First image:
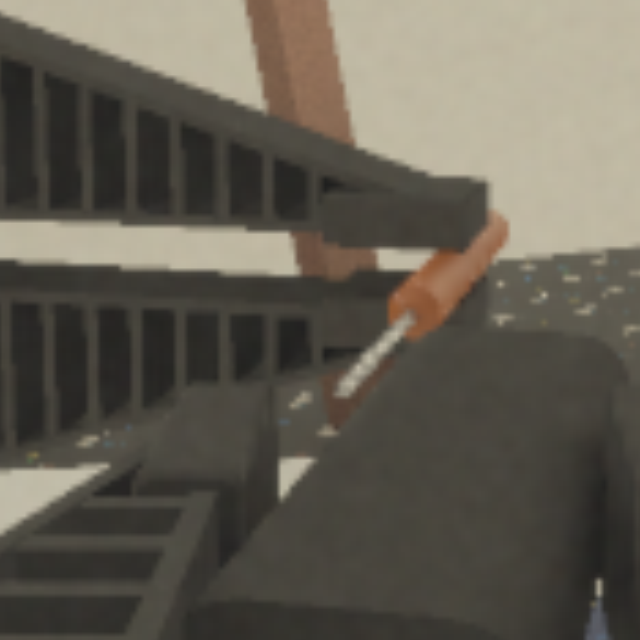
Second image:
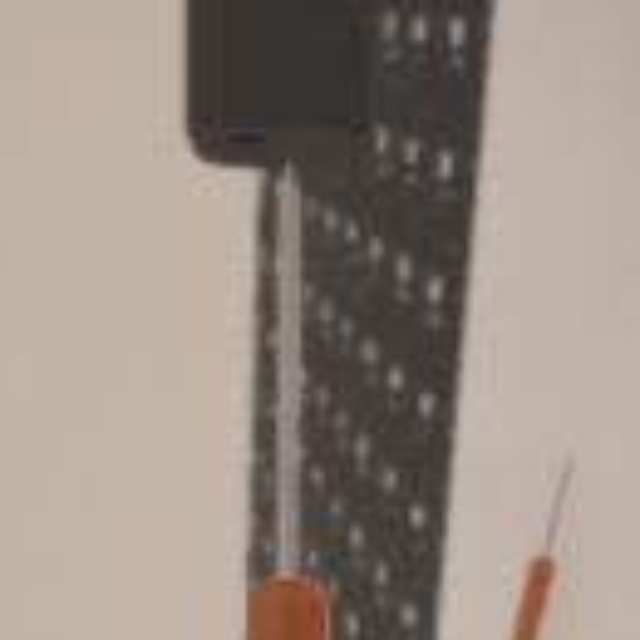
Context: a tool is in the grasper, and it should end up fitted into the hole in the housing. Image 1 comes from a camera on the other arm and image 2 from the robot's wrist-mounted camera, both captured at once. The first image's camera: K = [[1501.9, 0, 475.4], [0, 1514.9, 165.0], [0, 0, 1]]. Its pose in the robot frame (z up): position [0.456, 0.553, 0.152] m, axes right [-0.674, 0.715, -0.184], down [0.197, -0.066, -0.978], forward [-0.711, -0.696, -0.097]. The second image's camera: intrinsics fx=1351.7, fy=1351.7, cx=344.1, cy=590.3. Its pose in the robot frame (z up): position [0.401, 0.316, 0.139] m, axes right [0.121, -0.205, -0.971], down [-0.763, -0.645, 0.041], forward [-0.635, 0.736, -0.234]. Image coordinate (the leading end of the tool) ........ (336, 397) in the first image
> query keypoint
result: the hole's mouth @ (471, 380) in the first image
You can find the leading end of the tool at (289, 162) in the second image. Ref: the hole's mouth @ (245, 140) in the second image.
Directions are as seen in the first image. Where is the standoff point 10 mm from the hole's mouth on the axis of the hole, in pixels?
(488, 354)
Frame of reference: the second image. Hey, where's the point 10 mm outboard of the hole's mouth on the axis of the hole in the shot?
(245, 245)
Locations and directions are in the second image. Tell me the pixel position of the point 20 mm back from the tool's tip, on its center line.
(288, 396)
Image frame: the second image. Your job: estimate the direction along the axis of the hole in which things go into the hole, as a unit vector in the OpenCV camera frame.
[0.01, -0.99, -0.14]
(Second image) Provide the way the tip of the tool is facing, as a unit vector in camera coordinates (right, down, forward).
[0.01, -0.99, -0.14]
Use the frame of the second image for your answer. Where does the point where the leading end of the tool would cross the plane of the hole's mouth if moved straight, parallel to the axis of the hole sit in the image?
(289, 105)
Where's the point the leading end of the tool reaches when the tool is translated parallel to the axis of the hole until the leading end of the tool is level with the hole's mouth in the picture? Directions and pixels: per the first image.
(324, 410)
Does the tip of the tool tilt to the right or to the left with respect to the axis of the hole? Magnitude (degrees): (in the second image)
0 degrees
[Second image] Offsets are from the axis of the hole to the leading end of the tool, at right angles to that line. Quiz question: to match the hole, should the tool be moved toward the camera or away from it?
Away from it
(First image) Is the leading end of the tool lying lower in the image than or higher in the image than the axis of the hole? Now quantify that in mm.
lower, 4.2 mm
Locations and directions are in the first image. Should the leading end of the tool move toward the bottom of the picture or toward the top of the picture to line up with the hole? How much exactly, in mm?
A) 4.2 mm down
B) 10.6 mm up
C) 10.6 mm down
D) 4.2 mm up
D
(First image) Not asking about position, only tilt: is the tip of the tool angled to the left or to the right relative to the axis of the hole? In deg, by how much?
0 degrees
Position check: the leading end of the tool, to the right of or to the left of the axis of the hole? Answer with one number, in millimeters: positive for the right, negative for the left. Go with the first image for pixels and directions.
-15.8
